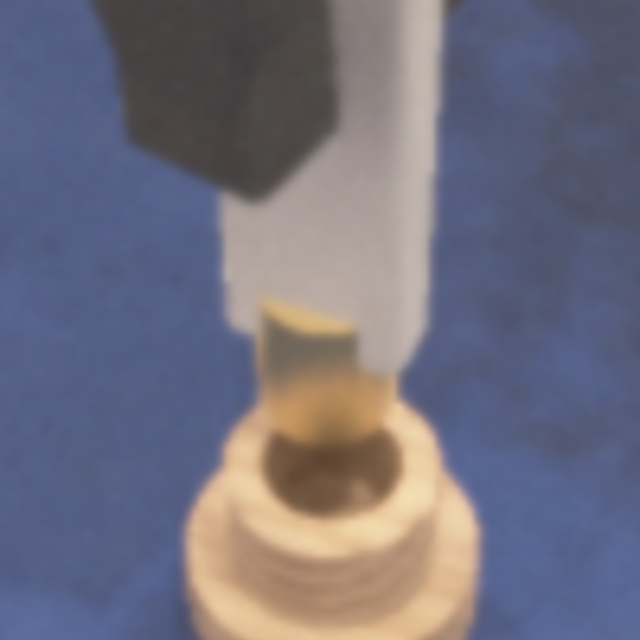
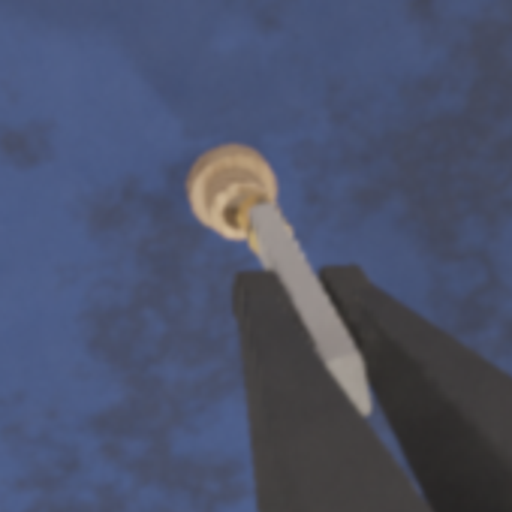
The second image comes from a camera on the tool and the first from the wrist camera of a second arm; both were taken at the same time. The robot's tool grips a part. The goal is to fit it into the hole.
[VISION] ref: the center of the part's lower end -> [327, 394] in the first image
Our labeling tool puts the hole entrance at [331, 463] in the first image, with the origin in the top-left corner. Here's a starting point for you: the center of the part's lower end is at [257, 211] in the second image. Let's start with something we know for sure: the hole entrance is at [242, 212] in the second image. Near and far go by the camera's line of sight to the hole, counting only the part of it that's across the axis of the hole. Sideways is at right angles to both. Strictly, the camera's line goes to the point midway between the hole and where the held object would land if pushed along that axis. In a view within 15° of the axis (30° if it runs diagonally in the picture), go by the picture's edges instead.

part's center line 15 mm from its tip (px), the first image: [325, 186]
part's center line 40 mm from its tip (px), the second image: [329, 353]
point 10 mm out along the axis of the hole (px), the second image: [257, 242]
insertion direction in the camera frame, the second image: [-0.04, -0.46, 0.89]
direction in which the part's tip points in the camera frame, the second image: [-0.04, -0.46, 0.89]
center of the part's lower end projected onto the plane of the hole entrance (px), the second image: [253, 203]
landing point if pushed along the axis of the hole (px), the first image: [327, 427]
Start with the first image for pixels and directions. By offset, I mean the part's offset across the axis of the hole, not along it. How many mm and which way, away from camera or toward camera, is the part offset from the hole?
2.2 mm away from the camera.
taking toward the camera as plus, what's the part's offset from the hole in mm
-2.2 mm
